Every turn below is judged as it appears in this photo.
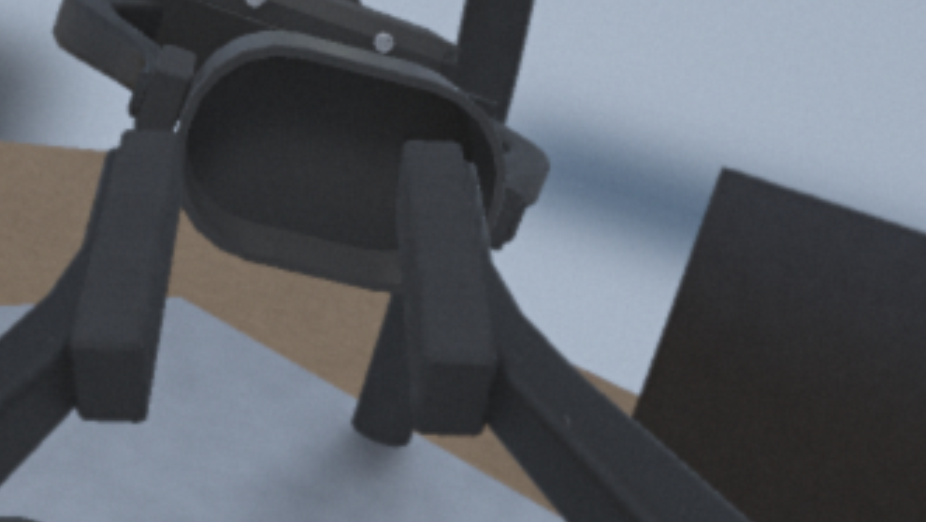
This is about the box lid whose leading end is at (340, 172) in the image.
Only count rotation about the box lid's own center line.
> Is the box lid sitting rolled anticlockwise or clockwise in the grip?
anticlockwise
